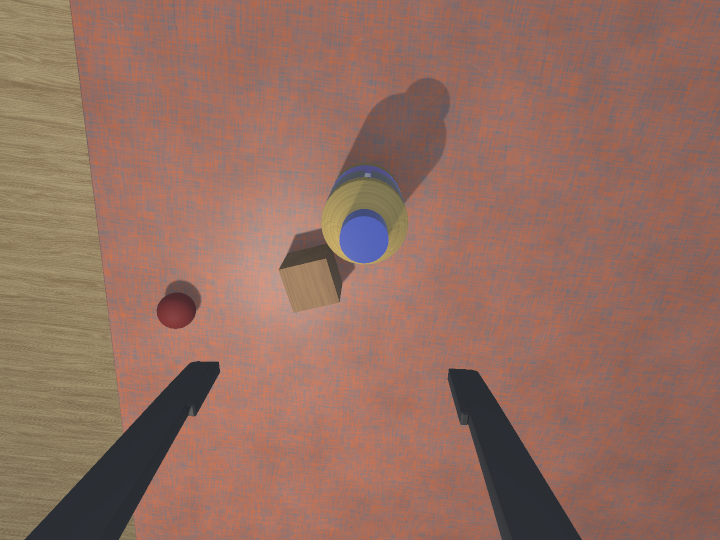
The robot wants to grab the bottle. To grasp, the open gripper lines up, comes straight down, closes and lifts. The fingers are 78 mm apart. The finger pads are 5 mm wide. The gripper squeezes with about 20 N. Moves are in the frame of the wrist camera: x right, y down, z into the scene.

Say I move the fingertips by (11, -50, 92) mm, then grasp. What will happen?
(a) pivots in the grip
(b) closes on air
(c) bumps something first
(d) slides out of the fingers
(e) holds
b

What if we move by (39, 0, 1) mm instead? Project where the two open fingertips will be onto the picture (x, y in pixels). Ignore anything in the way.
(332, 366) and (560, 372)

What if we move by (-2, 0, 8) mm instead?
(222, 360) and (438, 367)

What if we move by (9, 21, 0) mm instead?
(244, 428) and (473, 435)

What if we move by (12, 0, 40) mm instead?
(277, 345) and (455, 350)

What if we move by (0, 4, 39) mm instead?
(249, 355) and (429, 360)

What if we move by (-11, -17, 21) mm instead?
(208, 310) and (408, 316)

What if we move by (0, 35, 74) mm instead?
(266, 401) and (416, 405)
